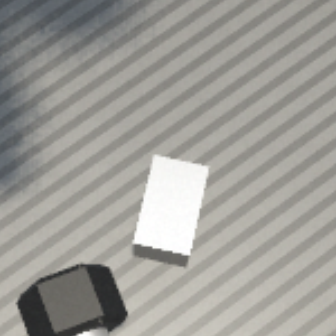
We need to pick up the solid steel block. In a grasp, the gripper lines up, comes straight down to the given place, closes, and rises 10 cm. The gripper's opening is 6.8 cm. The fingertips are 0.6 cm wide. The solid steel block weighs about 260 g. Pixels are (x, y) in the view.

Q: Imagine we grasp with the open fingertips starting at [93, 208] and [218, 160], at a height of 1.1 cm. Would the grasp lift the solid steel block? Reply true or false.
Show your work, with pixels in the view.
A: Way in: clear.
The fingers overlap it by 1.6 cm from their tips.
They meet a corner or a slope.
That's too steep for friction to hold.
Answer: false
